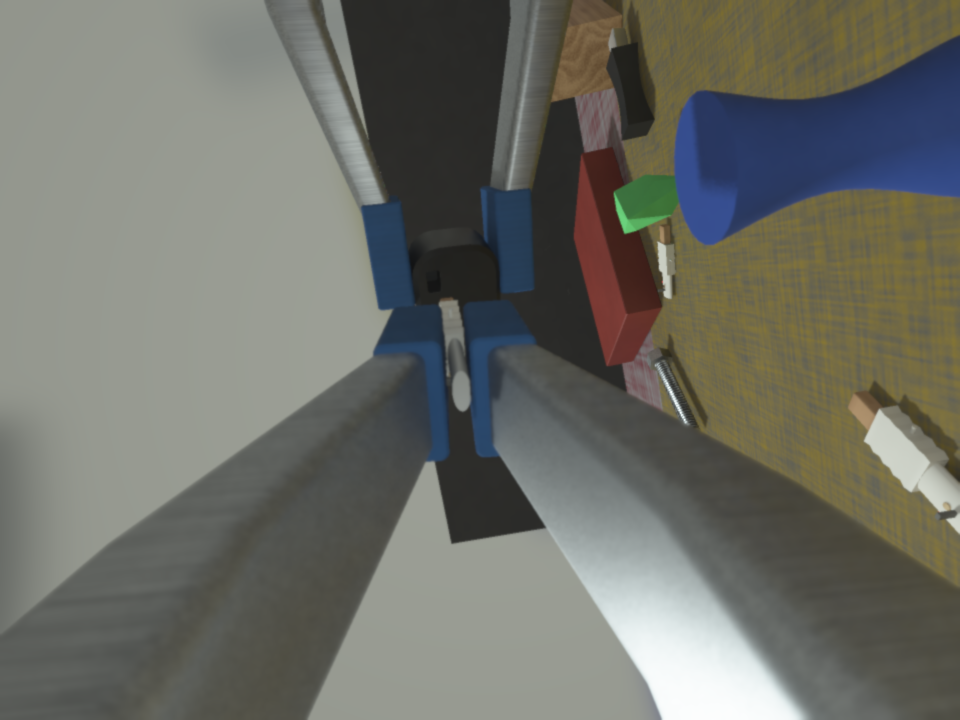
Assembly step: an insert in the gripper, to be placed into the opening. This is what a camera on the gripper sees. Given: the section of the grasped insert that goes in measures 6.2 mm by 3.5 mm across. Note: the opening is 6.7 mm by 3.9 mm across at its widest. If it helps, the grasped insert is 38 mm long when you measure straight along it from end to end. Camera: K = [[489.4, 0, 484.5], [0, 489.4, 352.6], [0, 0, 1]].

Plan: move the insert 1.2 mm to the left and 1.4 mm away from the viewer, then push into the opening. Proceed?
Not yet. That move goes the wrong way. Swing the insert's rear end 4 deg to the right, pivoting on its tip. Move the insert 1.2 mm to the left and 1.4 mm toward the viewer. Then guide it straight in.
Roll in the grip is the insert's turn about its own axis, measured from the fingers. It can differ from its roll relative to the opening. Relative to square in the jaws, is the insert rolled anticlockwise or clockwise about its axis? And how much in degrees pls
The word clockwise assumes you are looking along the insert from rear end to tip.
0 deg
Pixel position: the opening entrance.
[433, 282]
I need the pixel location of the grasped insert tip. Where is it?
[447, 308]
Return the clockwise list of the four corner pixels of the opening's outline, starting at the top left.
[425, 272], [439, 270], [441, 291], [428, 293]
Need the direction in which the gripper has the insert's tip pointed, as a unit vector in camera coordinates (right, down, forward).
[-0.14, -0.51, 0.85]
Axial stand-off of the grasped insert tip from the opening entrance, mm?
15.3 mm
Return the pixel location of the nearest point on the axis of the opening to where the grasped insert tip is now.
[441, 305]
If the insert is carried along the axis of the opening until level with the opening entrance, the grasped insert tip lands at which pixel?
[439, 285]
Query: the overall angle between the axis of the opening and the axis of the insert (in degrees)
5 deg
